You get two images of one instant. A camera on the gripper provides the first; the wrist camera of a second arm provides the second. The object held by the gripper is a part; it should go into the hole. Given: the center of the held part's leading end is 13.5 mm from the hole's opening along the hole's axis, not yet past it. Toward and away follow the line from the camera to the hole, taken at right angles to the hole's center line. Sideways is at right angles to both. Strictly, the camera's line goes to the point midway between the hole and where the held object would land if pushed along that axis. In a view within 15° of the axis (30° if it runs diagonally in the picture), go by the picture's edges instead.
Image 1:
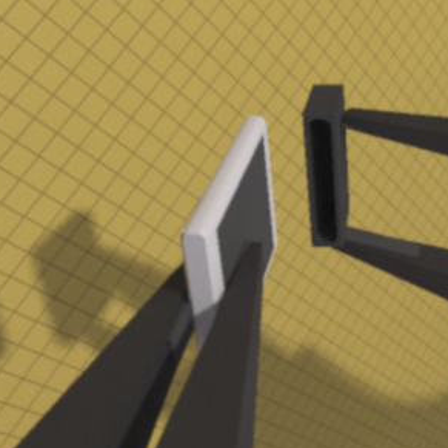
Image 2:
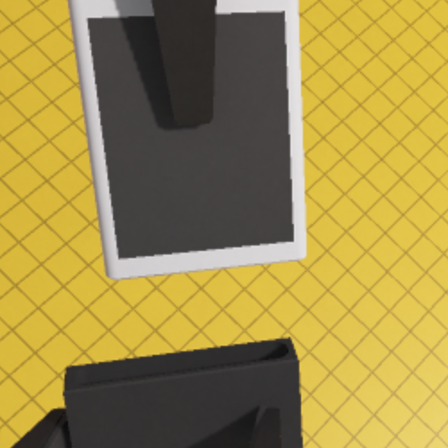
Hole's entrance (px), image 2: (183, 362)
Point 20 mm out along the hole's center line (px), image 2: (173, 272)
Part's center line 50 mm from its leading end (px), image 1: (214, 294)
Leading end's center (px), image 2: (209, 266)
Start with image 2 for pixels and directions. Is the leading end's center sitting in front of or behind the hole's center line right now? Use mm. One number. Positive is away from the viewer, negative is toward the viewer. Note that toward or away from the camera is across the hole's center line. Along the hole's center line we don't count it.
15.2
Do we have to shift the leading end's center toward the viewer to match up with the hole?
Yes
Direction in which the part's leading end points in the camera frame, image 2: [-0.01, 0.91, 0.41]
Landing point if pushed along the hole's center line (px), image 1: (270, 161)
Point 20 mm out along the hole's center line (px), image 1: (313, 219)
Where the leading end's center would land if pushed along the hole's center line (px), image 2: (213, 322)
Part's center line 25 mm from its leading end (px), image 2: (199, 152)
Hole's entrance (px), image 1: (323, 183)
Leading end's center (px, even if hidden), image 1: (261, 183)
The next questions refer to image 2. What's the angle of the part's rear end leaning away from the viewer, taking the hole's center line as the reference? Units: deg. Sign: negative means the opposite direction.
0
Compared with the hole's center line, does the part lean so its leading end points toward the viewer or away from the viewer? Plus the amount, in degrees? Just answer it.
0 degrees
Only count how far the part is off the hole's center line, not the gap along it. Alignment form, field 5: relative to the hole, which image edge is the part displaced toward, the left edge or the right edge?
Right edge
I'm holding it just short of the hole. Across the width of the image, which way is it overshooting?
To the right.
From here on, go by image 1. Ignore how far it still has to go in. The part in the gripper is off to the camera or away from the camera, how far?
To the camera, 1.9 mm.
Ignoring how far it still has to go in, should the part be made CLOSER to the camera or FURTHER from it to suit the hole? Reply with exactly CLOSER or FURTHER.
FURTHER
